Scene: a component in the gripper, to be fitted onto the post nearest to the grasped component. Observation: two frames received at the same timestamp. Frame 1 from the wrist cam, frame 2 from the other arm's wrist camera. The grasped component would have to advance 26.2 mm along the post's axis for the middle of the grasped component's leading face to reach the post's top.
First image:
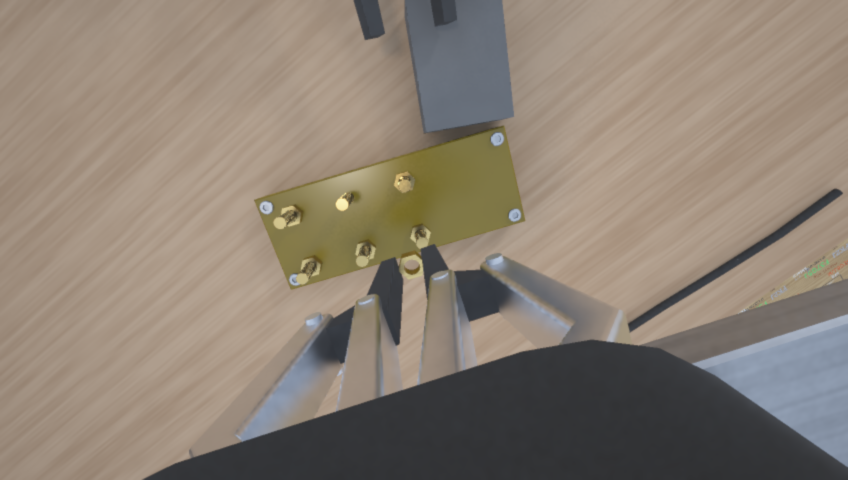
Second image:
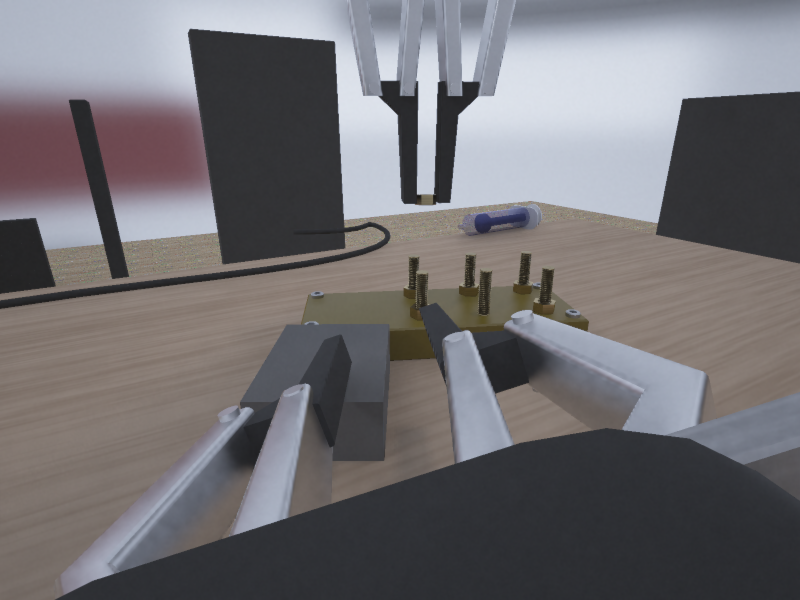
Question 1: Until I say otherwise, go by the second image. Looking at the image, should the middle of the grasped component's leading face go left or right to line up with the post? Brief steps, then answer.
Leading end at (425, 204), post at (413, 255)
Gap along the axis ≈ 26.2 mm
Pushed straight on, it lands at (424, 255)
Its miss has a component of 10.9 px right
Scale that way ≈ 1.93 px/mm
Offset = 10.9 / 1.93 = 5.6 mm
Answer: left

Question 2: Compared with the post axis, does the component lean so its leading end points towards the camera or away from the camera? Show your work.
If it were straight, the component would be seen about 81° from end-on
It's seen about 86° from end-on
Its tail end leans 86 - 81 = 5° away from the camera, so its leading end points towards the camera
Answer: towards

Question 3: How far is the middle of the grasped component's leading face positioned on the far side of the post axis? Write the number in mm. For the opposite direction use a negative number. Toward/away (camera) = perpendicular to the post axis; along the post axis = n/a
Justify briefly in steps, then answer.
The second image: leading end at (425, 204), post at (413, 255)
The first image: leading end at (411, 262), post at (422, 243)
Let g be the gap along the axis, d the offset away from the second image's camera, and s the offset to the right in the second image
s ≈ 5.7 mm
In the second image it looks 25.3 mm out along the axis: 0.97 g + 0.26 d = 25.3
In the first image it looks 6.7 mm out along the axis: 0.27 g + 0.96 d - 0.04 s = 6.7
Solving: g = 26.1 mm, d = -0.1 mm
Answer: -0.1
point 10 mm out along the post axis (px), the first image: (423, 249)
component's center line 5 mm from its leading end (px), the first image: (412, 267)
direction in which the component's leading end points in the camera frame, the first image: [-0.07, -0.32, 0.94]
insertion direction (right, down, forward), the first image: [-0.05, -0.24, 0.97]
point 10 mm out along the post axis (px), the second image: (414, 236)
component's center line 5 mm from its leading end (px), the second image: (425, 194)
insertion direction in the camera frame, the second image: [0.01, 0.94, 0.35]
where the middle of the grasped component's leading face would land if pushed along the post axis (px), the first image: (410, 245)

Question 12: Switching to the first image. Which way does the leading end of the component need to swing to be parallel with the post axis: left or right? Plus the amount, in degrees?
0°
